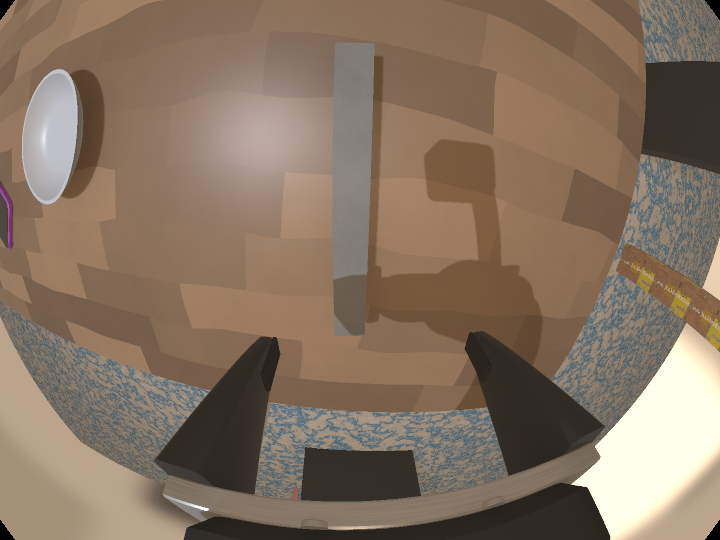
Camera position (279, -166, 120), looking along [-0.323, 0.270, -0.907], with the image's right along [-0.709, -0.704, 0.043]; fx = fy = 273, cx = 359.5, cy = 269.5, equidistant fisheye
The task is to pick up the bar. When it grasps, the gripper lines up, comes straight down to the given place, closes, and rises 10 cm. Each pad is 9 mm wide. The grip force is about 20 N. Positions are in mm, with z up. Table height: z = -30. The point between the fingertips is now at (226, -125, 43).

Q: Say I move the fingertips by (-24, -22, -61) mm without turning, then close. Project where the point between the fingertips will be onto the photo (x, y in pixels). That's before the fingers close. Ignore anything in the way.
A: (421, 275)

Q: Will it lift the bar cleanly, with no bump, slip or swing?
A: No.
